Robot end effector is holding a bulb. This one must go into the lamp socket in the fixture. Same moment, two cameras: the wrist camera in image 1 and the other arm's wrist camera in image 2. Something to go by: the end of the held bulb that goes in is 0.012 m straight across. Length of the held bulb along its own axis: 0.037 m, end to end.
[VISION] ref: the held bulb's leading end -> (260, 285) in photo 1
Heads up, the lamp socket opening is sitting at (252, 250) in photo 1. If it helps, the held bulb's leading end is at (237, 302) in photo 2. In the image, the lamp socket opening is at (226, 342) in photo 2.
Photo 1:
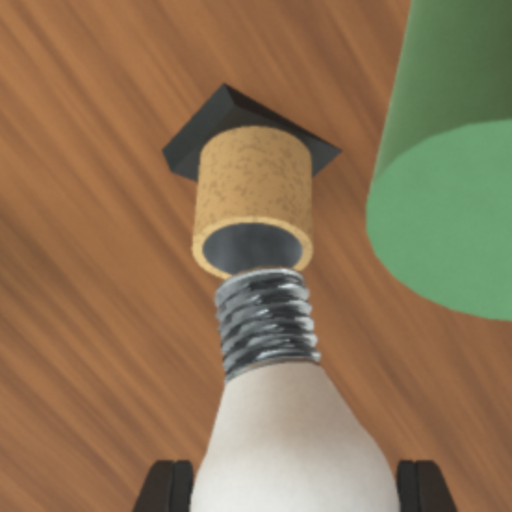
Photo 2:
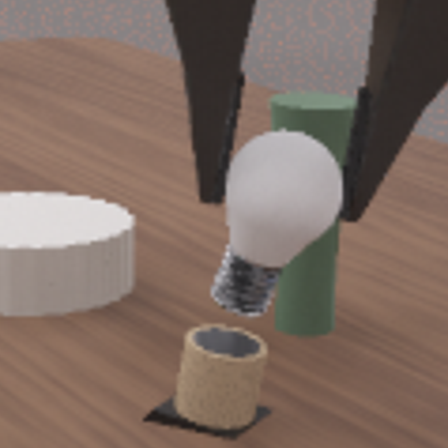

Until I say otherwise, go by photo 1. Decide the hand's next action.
Swing the bulb's back end 10 degrees left and 6 degrees toward the camera, pivoting on its leading end. Move the bulb 0.11 cm left and 0.39 cm away from the camera. Then slide it straight in.
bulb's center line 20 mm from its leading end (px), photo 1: (285, 455)
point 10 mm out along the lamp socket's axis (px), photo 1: (249, 321)
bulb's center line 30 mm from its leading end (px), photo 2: (291, 171)
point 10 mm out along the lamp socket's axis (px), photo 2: (235, 295)
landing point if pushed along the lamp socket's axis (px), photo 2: (231, 335)
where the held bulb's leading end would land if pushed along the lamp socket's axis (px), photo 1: (261, 235)

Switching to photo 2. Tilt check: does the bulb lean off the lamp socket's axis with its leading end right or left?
left

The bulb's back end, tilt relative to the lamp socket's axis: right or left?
right
